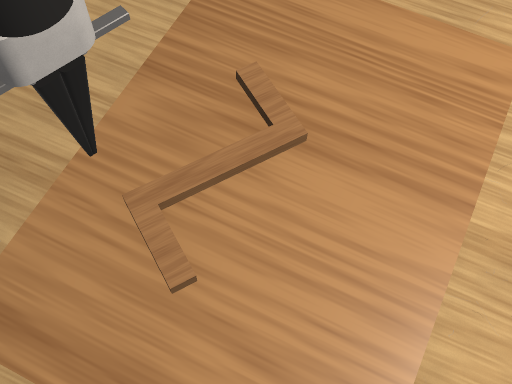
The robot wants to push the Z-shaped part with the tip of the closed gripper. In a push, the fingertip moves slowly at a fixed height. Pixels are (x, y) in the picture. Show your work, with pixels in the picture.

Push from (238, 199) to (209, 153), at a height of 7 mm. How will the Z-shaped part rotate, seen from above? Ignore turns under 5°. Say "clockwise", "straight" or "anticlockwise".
Center of mass: (218, 166)
The line of the push goes through the center of mass.
That leaves almost no lever to turn it.
Answer: straight
